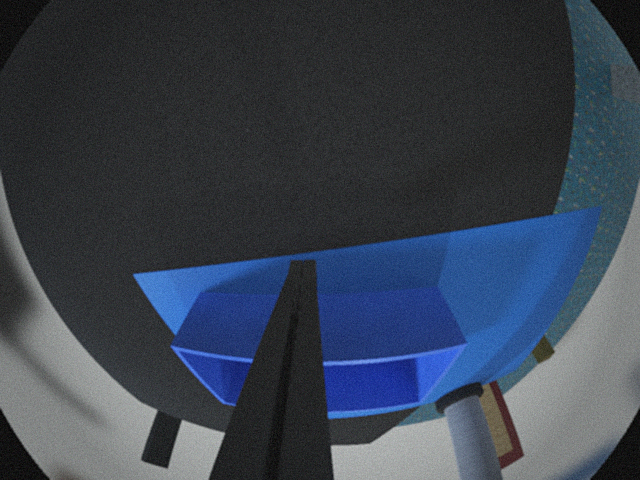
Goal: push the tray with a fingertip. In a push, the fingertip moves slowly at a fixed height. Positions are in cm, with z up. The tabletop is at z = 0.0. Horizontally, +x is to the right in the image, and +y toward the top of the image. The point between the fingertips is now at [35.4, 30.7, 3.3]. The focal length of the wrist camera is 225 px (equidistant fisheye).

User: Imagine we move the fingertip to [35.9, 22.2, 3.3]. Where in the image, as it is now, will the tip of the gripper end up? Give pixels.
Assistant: [316, 366]

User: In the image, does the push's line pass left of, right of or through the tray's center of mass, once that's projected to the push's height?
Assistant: Through it

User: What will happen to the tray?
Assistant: It slides along with almost no turn.
